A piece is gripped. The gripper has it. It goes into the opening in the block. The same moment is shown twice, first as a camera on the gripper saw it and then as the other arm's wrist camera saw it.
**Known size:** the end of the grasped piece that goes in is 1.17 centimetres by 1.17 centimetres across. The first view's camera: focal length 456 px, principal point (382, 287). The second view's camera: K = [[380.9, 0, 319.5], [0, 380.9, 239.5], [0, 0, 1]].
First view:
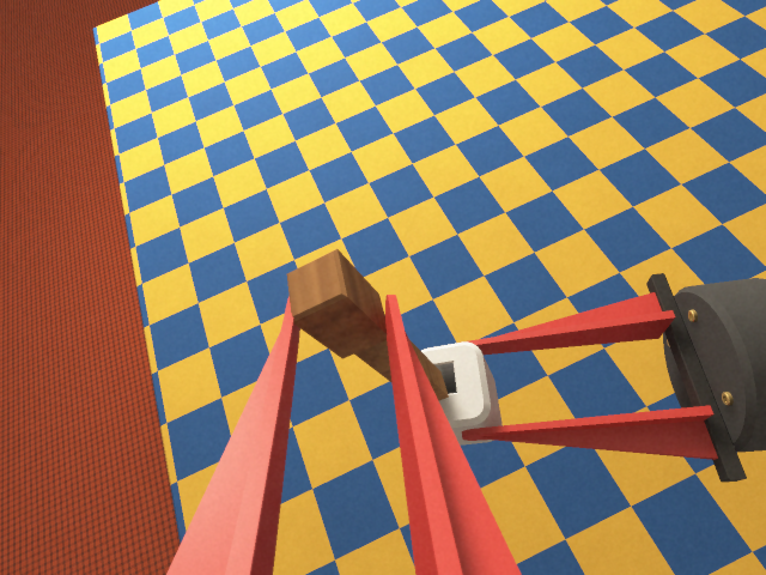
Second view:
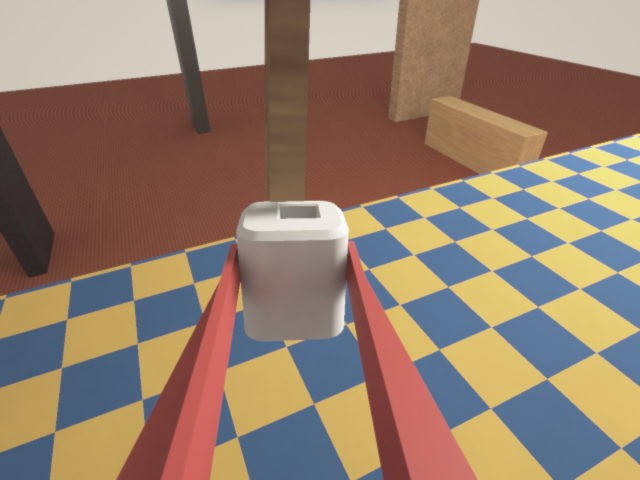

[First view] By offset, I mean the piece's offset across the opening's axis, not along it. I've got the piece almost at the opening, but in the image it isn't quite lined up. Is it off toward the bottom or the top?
bottom

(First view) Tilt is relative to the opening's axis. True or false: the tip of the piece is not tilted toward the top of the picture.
True

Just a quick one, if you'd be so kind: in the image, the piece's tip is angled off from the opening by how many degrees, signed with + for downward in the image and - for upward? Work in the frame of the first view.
+2.0°

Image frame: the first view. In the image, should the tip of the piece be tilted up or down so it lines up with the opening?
up

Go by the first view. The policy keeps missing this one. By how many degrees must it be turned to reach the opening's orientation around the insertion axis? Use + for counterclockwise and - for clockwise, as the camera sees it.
-11.6°

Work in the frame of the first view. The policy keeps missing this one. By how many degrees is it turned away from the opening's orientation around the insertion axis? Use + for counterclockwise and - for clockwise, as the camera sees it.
11.6°

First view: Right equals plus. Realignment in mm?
2.5 mm

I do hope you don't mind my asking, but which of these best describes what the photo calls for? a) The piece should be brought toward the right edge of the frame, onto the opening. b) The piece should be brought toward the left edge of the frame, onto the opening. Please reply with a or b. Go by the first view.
a

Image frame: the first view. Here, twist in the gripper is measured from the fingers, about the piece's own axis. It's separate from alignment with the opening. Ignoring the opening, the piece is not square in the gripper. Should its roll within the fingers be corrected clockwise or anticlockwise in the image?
Clockwise

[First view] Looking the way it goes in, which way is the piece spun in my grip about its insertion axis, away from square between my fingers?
Counterclockwise

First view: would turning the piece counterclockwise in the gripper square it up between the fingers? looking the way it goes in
no

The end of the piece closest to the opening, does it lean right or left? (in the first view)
It leans right.

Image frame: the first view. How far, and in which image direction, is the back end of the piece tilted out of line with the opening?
4.9° to the left

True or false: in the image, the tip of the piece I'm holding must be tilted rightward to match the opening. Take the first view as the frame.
False
